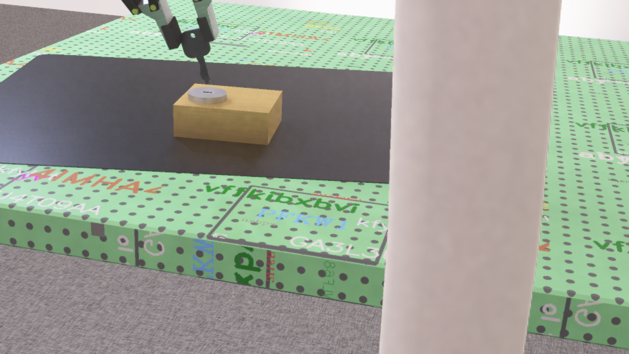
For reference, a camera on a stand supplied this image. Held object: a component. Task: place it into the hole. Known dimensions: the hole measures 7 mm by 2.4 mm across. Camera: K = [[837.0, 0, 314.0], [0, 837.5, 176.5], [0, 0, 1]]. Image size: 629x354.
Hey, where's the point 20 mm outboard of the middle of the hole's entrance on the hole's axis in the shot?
(207, 67)

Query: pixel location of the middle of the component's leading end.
(207, 83)

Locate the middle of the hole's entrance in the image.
(207, 92)

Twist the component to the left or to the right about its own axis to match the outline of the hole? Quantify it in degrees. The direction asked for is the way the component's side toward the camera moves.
Can't tell exactly from this view: probably between 30 deg left and 26 deg right. I'd look again from closer, or from another side.

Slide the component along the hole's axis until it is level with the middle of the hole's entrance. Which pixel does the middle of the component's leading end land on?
(207, 93)

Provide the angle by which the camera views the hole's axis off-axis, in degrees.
74 deg

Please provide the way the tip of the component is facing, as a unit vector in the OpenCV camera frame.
[0.23, 0.89, 0.39]

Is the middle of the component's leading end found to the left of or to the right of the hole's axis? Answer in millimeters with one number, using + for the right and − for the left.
-0.1

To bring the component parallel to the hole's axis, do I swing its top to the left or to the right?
right

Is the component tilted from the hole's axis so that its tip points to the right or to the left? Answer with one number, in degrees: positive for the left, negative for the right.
-16

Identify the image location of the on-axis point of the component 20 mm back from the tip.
(200, 59)

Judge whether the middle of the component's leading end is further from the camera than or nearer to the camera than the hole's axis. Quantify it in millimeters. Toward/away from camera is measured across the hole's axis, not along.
Unclear from this view: somewhere between 6.0 mm nearer and 7.0 mm further. A closer look or another angle would help.
